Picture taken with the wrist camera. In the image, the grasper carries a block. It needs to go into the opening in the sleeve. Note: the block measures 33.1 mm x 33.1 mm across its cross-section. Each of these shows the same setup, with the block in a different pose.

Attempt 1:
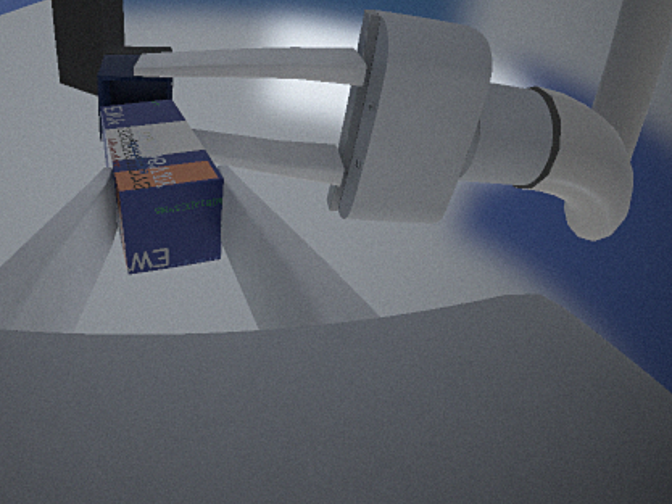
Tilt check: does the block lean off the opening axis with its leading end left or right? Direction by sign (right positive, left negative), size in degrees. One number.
-10.9
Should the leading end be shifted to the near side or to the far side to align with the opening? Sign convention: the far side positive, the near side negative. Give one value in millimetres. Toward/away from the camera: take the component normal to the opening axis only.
2
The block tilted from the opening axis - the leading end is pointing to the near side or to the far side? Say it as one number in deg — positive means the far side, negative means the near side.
6.4
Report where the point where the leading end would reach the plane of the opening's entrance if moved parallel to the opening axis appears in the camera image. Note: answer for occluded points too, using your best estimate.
(141,108)

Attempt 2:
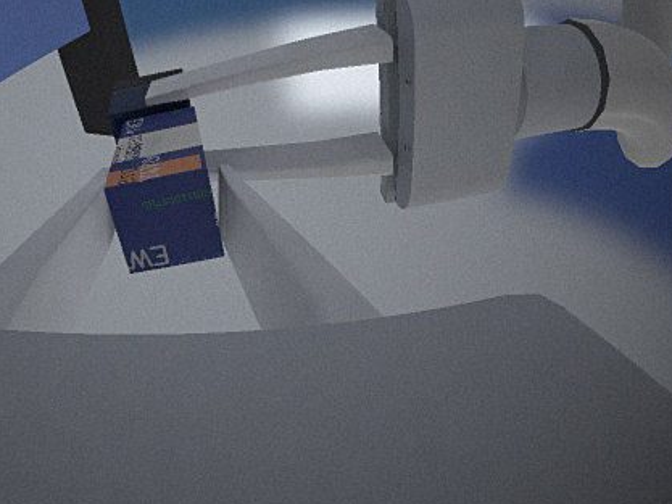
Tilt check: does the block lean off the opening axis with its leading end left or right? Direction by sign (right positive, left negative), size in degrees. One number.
2.0
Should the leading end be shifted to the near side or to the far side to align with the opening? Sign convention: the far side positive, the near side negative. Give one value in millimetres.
1
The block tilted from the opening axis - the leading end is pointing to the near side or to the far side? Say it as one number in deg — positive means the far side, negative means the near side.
6.9
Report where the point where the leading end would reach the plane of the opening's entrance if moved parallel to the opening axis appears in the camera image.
(166,142)

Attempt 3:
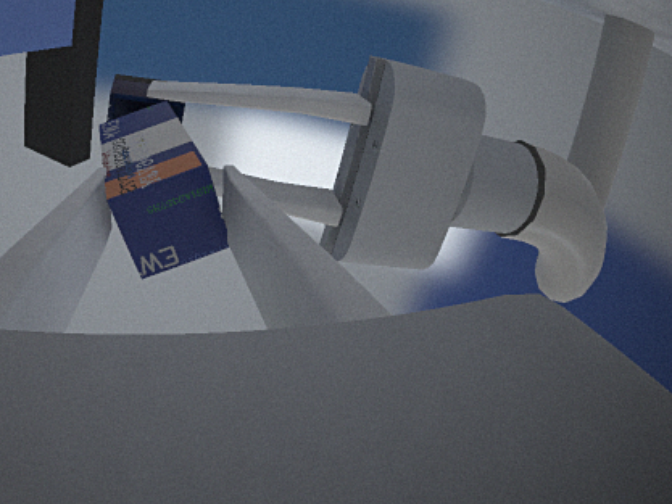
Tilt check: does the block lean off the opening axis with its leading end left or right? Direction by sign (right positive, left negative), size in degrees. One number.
-6.6
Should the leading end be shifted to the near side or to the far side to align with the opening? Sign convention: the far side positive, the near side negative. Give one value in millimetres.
3
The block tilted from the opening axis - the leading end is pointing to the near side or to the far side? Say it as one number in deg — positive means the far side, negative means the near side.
-1.0
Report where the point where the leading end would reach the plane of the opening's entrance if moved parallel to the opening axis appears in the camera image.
(143,128)

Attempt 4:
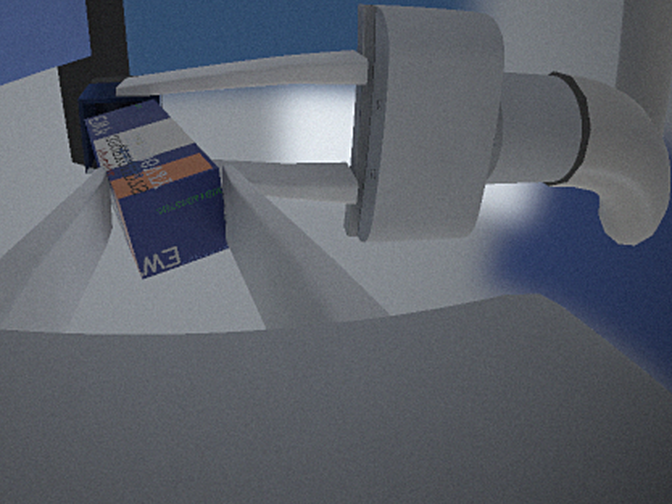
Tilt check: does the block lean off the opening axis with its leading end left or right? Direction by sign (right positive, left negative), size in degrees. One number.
-17.7
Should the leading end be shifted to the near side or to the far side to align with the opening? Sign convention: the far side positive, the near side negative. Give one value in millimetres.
1
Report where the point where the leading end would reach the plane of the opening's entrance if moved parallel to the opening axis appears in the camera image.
(128,136)

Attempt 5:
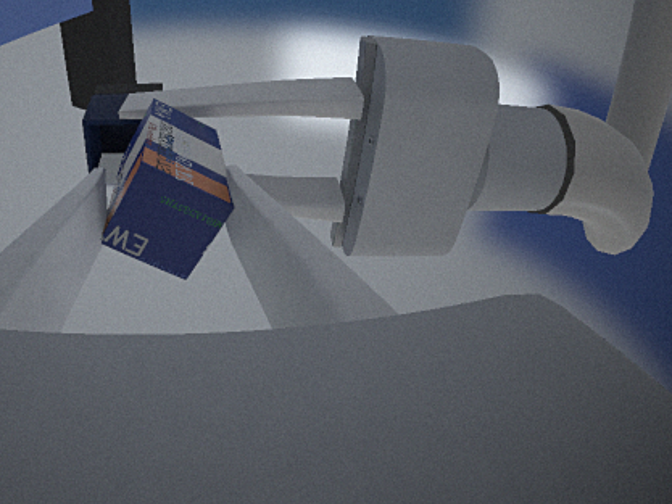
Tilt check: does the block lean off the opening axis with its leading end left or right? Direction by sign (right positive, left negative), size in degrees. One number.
1.3
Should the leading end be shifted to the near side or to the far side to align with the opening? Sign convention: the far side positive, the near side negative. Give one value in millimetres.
15
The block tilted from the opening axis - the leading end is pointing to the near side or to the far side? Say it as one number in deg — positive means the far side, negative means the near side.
7.4
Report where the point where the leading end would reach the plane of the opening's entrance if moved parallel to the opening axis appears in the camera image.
(169,133)

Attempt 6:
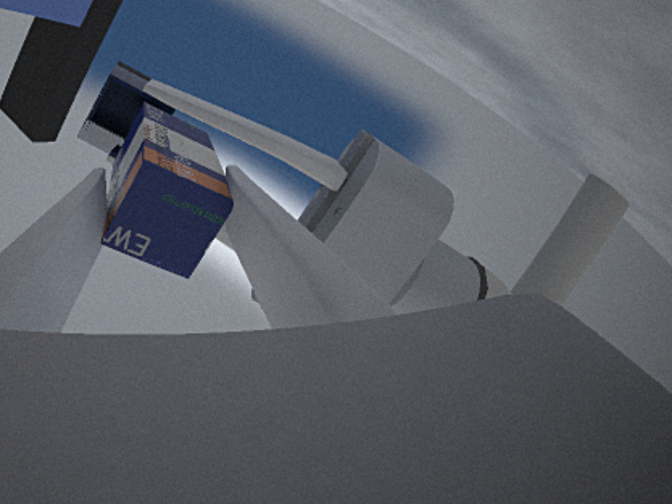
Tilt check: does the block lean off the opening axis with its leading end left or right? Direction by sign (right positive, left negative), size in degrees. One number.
-2.3
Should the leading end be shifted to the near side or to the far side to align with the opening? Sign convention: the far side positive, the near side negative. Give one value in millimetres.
-2
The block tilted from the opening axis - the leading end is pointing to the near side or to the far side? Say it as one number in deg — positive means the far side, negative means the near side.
-0.3
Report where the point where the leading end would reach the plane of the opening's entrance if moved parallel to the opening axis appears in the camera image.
(160,132)

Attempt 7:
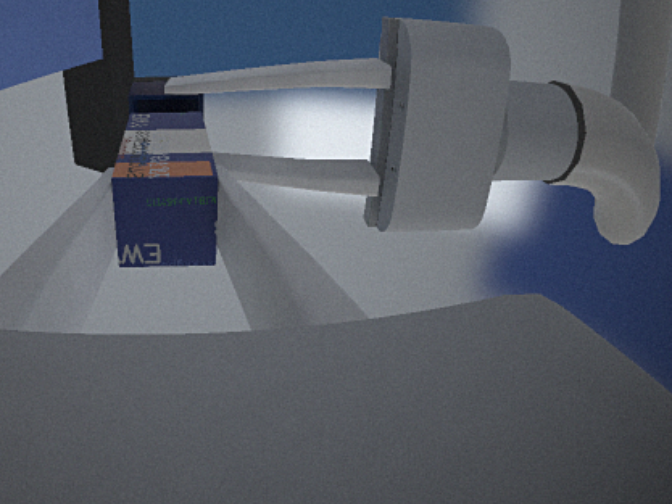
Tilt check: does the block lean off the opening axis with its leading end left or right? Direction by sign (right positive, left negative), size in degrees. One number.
0.0
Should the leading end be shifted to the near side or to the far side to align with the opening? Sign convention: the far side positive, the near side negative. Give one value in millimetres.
0
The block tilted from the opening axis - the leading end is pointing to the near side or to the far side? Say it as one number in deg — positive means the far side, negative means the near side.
0.0
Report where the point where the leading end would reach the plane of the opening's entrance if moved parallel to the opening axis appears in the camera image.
(166,130)

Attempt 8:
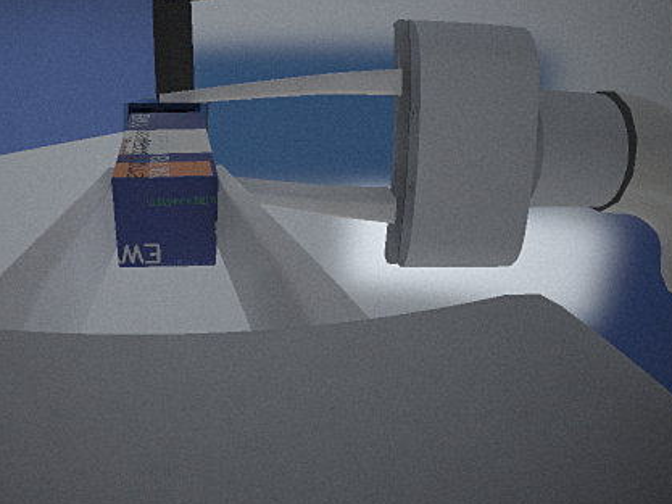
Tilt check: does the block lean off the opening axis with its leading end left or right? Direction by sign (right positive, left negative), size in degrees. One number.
-9.2
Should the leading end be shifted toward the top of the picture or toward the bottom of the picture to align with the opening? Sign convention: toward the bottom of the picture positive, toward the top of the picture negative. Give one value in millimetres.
0
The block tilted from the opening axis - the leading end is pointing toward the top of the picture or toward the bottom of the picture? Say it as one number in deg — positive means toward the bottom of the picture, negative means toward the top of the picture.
-11.3
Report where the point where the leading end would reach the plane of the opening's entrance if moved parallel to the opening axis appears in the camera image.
(170,143)
